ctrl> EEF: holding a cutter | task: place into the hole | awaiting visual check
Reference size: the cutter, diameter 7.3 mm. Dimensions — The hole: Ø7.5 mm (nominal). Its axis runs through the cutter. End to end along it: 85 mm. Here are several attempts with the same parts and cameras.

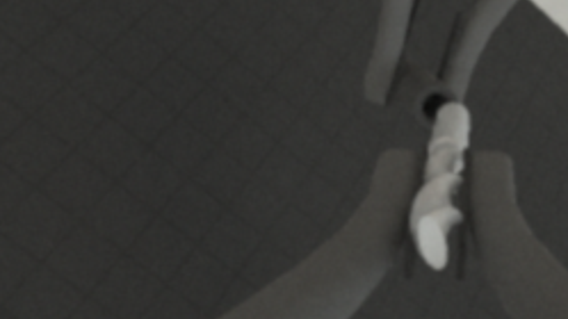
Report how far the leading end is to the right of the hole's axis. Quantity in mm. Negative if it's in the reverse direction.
-2.2

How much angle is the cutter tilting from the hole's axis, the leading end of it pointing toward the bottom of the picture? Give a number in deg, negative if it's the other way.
2.8

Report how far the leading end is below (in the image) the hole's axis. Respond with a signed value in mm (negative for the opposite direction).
-3.4
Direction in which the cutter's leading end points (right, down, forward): [0.00, -0.12, 0.99]

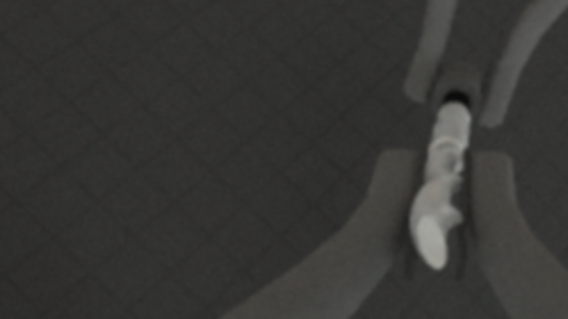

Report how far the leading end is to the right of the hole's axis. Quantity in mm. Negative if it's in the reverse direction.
0.0

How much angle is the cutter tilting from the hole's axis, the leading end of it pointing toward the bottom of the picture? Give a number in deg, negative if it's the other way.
0.0

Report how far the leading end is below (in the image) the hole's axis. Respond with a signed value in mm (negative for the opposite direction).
0.0
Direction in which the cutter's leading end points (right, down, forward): [0.00, -0.12, 0.99]

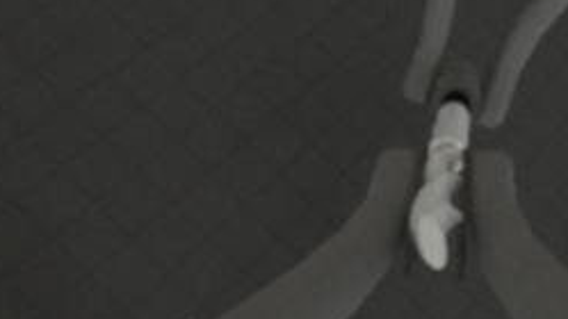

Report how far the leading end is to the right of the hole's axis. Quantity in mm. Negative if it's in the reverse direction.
0.0

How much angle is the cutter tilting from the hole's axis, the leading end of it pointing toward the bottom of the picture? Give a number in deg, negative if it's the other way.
0.0

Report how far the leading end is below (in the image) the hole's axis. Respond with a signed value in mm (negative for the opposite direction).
0.0
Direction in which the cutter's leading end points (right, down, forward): [0.00, -0.12, 0.99]

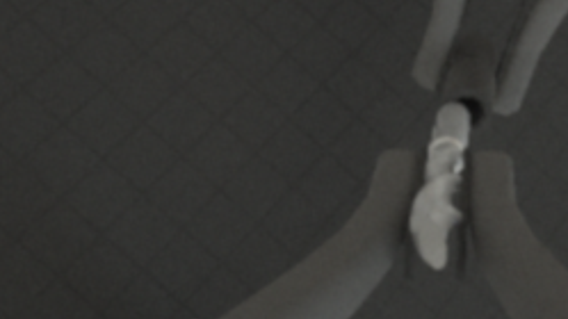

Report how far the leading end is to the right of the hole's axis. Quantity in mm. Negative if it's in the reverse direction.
-3.0

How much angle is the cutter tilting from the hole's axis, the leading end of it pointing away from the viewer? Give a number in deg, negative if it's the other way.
12.4

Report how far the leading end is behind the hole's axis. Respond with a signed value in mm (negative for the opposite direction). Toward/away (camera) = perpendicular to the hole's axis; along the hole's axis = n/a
1.5
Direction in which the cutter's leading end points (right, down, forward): [0.00, -0.12, 0.99]

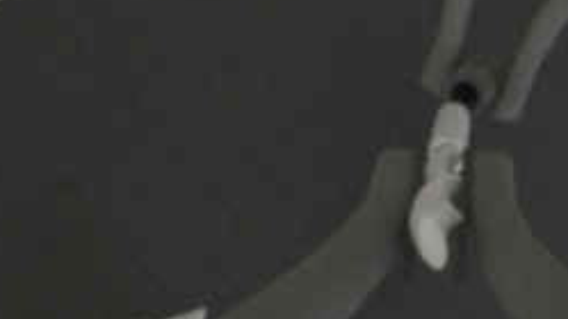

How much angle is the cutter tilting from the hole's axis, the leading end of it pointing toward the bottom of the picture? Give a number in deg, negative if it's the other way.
-0.2

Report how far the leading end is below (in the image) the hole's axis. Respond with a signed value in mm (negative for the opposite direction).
2.2
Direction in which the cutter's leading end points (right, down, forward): [0.00, -0.12, 0.99]
